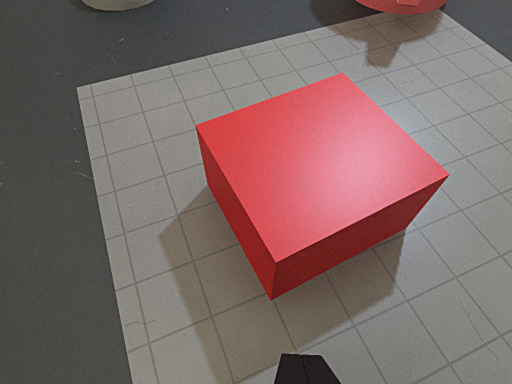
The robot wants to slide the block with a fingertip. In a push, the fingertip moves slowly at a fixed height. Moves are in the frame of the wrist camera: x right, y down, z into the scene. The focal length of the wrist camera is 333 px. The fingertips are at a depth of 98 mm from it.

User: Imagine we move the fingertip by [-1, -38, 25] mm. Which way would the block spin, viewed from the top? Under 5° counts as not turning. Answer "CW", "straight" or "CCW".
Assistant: CW

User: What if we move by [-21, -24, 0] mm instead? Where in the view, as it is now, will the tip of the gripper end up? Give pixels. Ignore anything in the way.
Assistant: [229, 295]

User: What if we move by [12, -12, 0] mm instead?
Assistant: [338, 333]
